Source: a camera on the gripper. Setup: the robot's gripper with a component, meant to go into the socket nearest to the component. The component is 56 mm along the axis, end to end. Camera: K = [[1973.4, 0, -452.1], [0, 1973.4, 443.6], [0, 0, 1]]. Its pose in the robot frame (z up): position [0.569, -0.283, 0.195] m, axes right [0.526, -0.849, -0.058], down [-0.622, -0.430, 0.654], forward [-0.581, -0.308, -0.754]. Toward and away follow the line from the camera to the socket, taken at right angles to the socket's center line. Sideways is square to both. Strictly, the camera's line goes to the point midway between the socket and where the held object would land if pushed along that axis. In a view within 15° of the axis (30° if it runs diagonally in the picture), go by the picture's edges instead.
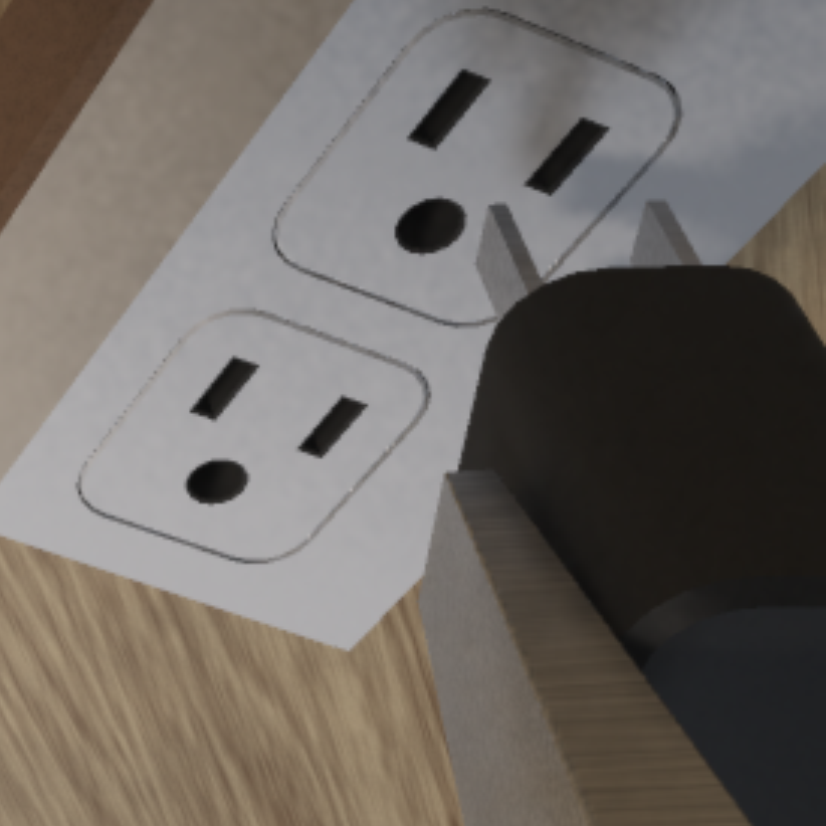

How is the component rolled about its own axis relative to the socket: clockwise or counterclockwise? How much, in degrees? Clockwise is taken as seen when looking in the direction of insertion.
Counterclockwise, 27°
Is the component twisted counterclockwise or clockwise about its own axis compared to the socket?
Counterclockwise
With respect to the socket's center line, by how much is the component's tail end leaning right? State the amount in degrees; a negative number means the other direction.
-2
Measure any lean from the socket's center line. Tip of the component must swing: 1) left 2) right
1
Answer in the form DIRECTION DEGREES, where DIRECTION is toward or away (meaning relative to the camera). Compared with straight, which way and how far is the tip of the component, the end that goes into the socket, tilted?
away 3
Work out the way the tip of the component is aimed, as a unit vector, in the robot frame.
[0.02, -0.07, -1.00]
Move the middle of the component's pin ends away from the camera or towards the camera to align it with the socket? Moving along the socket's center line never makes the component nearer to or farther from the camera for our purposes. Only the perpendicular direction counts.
Towards
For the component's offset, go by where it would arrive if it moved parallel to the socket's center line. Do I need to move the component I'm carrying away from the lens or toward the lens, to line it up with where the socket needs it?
I need to move it toward the lens.
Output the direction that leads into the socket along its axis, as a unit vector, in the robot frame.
[0.00, 0.00, -1.00]
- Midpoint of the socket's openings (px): (471, 177)
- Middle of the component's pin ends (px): (555, 279)
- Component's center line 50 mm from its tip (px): (746, 689)
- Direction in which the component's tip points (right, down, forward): [0.12, -0.63, 0.76]
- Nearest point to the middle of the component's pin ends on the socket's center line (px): (507, 245)
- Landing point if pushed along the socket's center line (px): (517, 210)
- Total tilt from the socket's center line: 4°
